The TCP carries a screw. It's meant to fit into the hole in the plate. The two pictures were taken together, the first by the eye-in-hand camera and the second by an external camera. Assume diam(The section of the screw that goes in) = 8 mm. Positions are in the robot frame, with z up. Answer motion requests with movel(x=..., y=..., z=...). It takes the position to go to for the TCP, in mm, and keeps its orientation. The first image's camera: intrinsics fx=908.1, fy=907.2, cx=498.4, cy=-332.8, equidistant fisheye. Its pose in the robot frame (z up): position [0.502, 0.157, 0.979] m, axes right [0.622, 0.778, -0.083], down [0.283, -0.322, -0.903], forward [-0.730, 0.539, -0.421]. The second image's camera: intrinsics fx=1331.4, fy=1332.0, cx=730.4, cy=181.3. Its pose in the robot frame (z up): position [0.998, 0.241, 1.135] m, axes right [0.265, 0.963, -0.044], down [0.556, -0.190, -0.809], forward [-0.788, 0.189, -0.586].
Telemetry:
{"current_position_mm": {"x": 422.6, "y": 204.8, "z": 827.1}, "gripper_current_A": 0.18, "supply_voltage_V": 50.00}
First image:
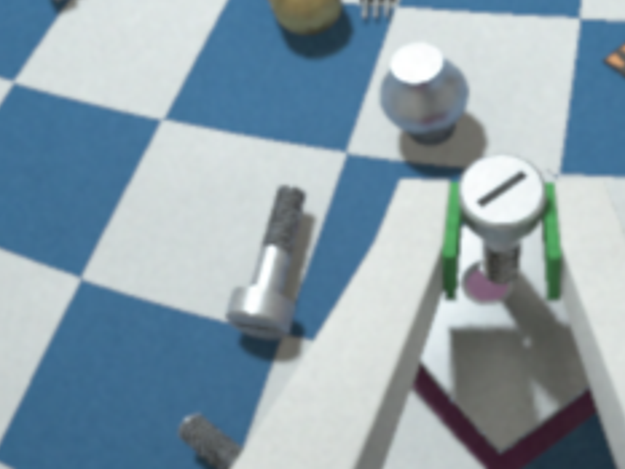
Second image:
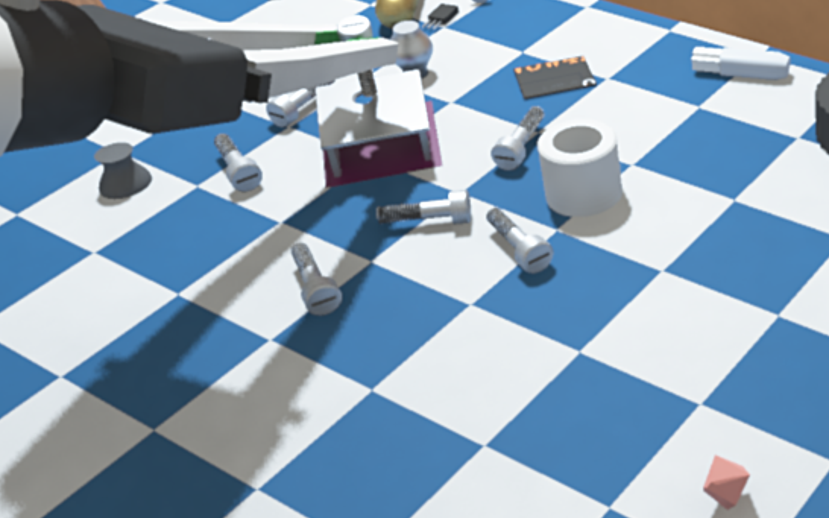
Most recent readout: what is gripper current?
0.18 A
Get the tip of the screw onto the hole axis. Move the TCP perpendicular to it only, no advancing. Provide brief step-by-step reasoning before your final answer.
Now at {"x": 422.6, "y": 204.8, "z": 827.1}
Move by {"x": 0.1, "y": -3.7, "z": 0.0}
x: 422.6 + 0.1 = 422.7
y: 204.8 - 3.7 = 201.1
z: 827.1 + 0.0 = 827.1
=> movel(x=422.7, y=201.1, z=827.1)
